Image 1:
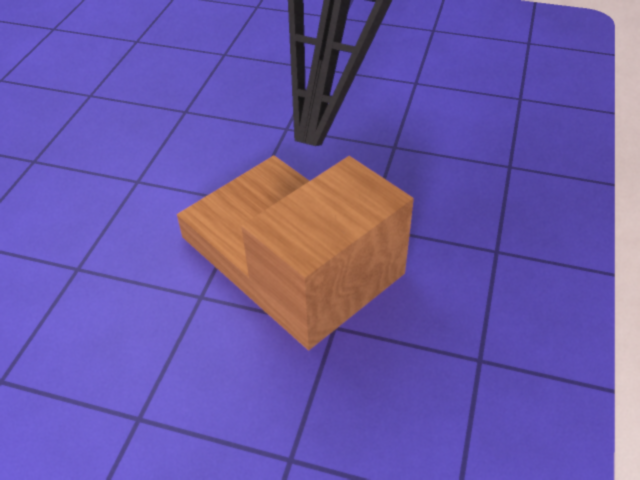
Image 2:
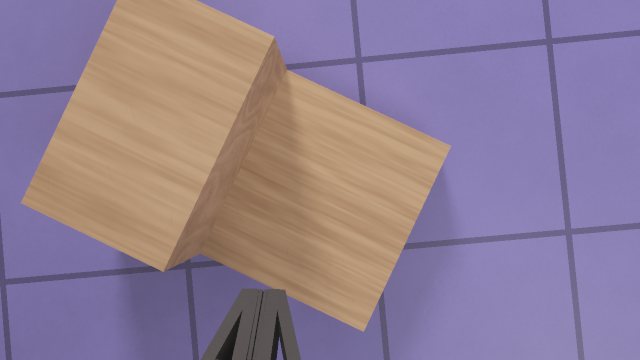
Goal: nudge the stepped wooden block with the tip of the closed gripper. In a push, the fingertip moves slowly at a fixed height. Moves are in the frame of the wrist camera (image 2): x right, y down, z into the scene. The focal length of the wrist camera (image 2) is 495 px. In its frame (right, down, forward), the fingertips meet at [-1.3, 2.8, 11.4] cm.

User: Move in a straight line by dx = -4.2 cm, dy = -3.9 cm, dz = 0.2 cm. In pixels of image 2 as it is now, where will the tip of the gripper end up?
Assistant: [85, 134]

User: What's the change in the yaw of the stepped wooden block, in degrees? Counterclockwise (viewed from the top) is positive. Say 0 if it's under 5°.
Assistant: -41

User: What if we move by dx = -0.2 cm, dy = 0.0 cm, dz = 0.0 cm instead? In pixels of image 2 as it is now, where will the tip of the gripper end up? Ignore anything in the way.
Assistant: [257, 302]

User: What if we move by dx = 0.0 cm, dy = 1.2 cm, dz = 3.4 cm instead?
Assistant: [277, 313]
